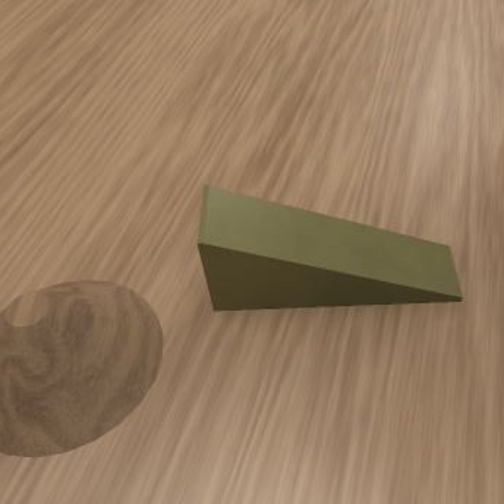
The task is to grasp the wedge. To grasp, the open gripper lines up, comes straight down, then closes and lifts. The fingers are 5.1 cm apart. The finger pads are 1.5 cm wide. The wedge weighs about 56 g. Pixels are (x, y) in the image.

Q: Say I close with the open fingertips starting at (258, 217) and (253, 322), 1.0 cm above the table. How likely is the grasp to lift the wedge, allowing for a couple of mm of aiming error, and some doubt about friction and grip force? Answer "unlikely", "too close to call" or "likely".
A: likely
